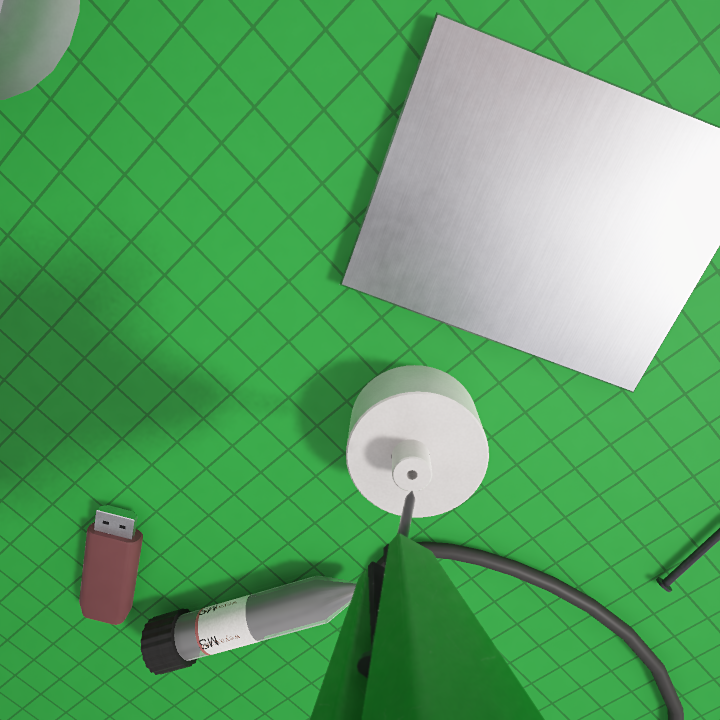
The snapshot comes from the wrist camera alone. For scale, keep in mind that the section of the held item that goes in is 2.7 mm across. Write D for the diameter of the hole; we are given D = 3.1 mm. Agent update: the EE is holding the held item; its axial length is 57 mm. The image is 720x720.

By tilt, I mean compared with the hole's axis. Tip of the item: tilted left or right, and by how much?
Right by 9°
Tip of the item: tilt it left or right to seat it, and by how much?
Left by 9°
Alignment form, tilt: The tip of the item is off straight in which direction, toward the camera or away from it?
The tip is off straight by 2° away from the camera.
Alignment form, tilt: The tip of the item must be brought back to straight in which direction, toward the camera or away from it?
The tip must be brought back 2° toward the camera.
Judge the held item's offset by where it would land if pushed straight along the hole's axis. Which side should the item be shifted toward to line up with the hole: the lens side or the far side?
the far side
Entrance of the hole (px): x=412, y=475
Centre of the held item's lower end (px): x=412, y=491
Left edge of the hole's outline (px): x=406, y=475
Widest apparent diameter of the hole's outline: 11 px
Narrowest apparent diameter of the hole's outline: 10 px
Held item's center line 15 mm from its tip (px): x=404, y=524
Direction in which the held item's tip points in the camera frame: [0.21, -0.32, 0.92]
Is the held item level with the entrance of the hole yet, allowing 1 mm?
No
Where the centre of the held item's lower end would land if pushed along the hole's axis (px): x=410, y=471
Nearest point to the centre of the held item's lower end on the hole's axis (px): x=413, y=494
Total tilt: 9°
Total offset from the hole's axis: 1 mm
